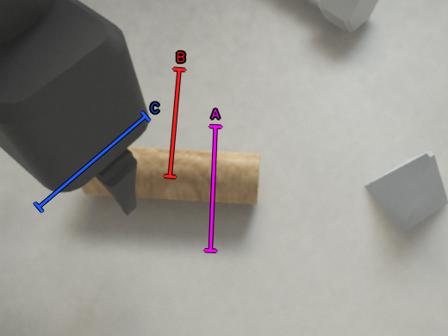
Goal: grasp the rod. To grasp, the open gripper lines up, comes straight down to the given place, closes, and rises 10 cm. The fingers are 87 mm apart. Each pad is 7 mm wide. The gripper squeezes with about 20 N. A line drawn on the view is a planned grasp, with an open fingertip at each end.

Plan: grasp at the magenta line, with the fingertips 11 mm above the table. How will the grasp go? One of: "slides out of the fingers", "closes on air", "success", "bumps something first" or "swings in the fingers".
success
